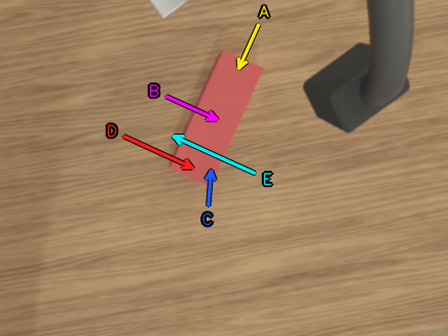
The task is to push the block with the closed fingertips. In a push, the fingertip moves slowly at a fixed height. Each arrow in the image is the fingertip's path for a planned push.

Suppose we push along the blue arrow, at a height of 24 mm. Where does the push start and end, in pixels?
From [208, 205] to [211, 171]

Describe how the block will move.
It slides along with almost no turn.
